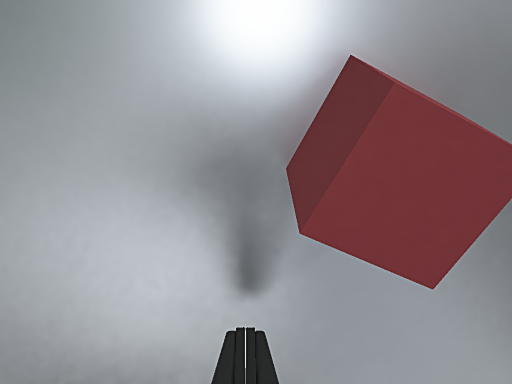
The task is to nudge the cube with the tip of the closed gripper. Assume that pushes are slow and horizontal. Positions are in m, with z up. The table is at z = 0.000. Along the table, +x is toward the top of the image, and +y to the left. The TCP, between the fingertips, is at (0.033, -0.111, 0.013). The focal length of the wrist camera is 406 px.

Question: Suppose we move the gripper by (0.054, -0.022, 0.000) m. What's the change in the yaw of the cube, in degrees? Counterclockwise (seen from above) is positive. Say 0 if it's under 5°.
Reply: -41
